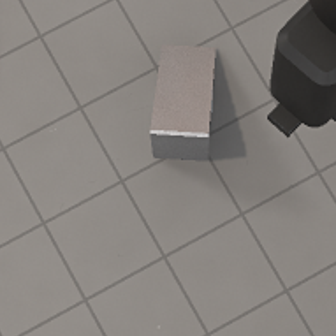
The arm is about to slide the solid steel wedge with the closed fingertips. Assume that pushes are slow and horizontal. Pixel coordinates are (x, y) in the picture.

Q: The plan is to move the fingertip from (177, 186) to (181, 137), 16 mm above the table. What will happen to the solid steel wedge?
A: It slides along with almost no turn.
